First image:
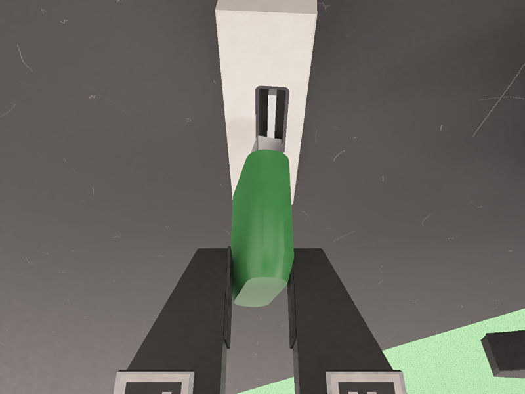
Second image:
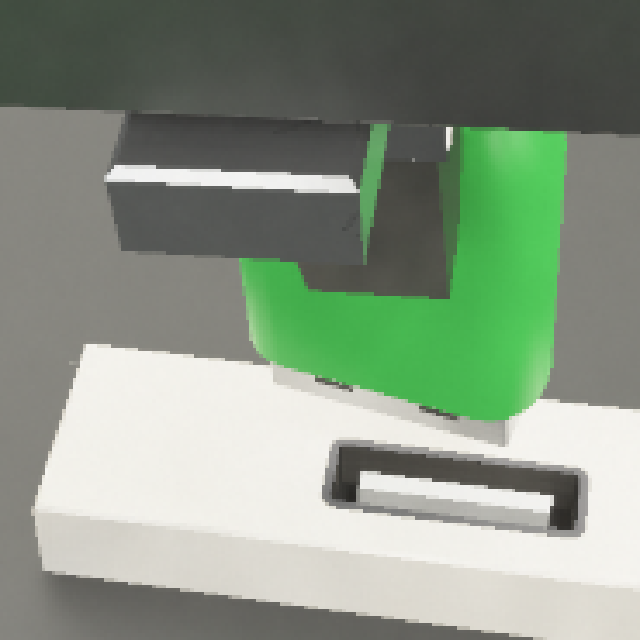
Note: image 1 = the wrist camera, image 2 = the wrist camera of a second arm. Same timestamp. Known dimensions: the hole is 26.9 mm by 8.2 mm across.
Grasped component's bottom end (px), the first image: x=259, y=163
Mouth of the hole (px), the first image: x=271, y=123
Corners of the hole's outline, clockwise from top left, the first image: x=258, y=88, x=286, y=89, x=281, y=152, x=258, y=150
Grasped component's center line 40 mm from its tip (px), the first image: x=258, y=280
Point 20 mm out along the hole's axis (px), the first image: x=267, y=169
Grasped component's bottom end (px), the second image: x=399, y=389
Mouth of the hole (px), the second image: x=455, y=487
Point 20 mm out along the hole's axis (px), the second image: x=472, y=361
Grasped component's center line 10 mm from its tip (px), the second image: x=397, y=328
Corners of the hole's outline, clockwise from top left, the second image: x=340, y=444, x=580, y=474, x=575, y=531, x=329, y=499
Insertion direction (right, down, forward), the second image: [0.00, 0.61, 0.79]
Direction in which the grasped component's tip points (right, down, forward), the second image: [0.09, 0.55, 0.83]
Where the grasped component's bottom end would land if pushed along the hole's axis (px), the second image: x=393, y=458
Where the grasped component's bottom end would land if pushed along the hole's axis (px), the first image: x=261, y=138
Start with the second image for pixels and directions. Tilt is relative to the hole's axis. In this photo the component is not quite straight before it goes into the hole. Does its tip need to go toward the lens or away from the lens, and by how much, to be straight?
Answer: Toward the lens, 4°
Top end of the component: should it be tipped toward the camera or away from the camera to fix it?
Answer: away
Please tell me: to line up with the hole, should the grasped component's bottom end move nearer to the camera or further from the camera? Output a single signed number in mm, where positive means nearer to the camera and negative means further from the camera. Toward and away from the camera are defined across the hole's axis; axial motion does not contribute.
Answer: +3.3
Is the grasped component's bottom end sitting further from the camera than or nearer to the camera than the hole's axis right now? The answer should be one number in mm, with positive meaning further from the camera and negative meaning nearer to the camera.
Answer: +3.3
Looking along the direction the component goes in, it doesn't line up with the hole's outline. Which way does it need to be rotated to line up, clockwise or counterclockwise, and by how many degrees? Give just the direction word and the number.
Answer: counterclockwise 14
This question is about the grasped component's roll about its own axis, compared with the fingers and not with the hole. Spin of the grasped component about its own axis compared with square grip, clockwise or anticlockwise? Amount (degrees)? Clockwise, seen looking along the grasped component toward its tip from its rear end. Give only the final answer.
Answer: Clockwise, 14°
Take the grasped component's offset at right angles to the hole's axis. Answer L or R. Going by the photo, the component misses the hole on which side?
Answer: L
